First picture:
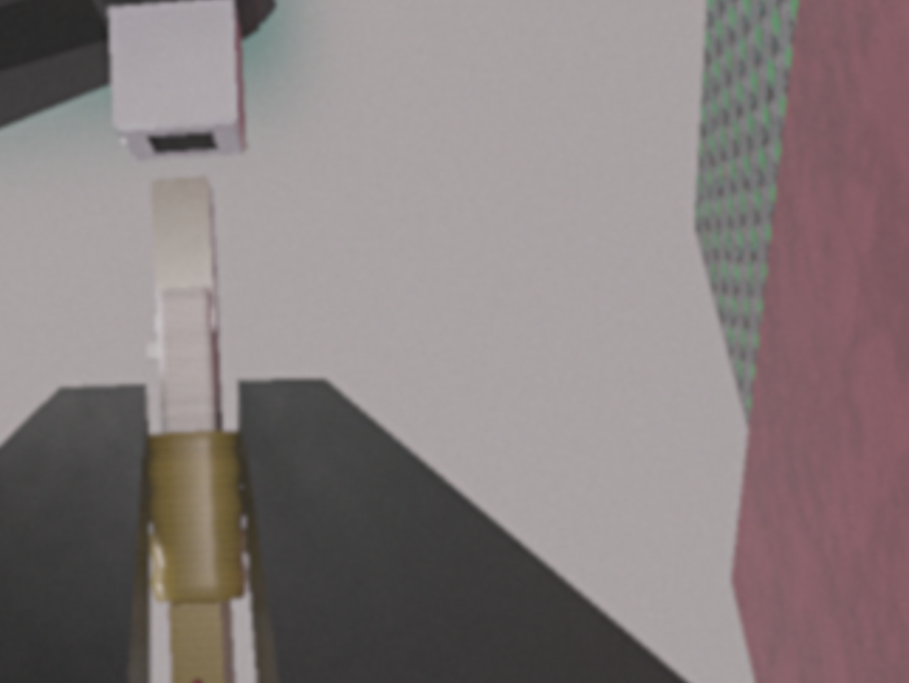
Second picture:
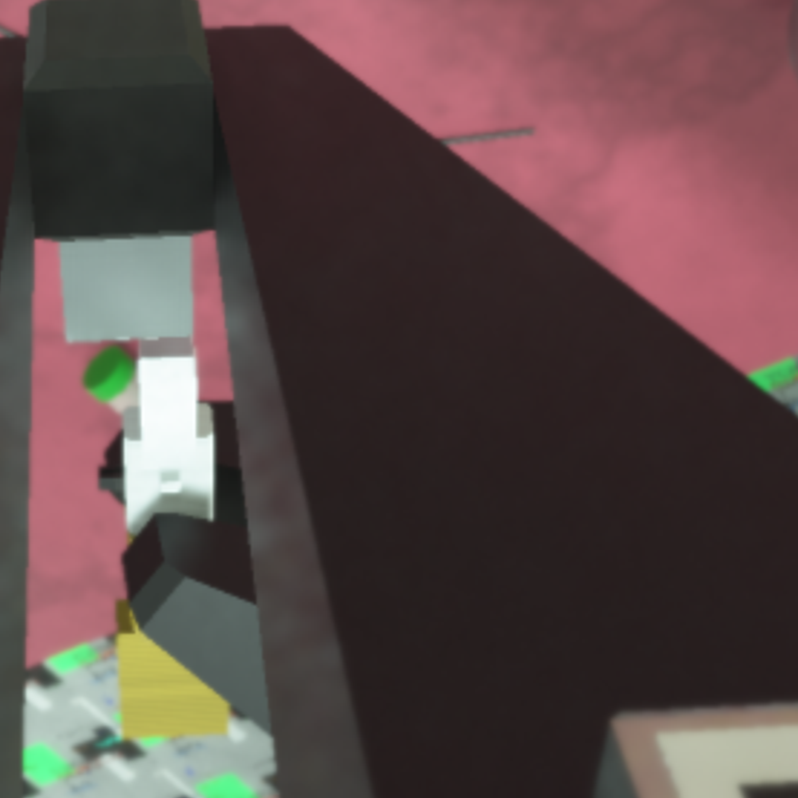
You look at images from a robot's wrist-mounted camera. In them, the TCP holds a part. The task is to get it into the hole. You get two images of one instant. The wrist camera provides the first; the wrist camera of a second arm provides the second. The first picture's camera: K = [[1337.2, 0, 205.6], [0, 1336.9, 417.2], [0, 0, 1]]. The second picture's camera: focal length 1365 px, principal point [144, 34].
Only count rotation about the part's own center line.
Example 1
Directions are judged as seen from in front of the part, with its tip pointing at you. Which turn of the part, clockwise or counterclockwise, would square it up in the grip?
Counterclockwise
